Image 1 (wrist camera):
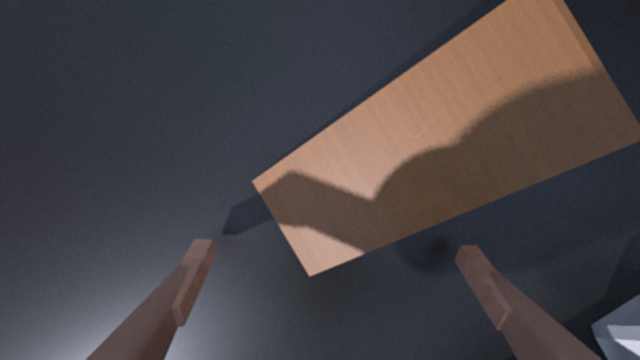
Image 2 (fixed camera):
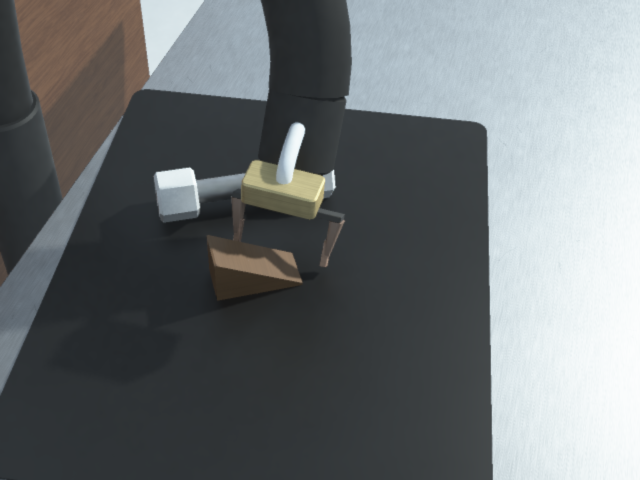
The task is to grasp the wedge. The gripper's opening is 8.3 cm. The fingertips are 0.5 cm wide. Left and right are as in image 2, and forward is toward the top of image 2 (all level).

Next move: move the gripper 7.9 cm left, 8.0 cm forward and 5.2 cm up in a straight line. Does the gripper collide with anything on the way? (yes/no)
yes
